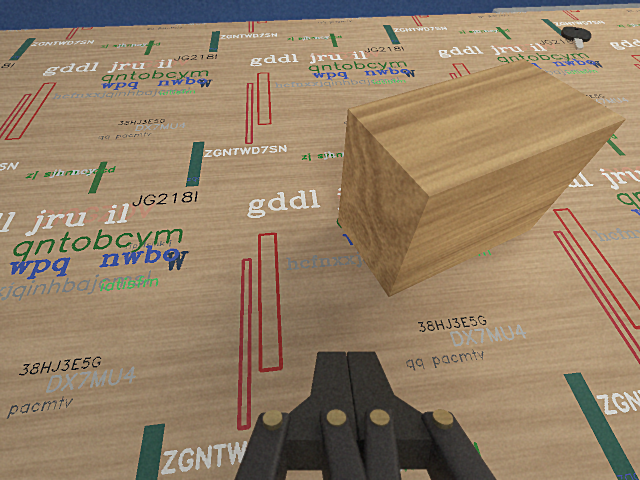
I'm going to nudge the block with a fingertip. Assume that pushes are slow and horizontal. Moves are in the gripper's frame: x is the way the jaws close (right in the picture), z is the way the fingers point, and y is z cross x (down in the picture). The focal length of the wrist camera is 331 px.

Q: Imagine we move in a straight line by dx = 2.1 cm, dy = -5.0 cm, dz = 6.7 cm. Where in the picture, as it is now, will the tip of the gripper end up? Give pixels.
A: (380, 182)

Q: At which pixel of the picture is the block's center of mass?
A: (455, 179)

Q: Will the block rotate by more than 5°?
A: Yes
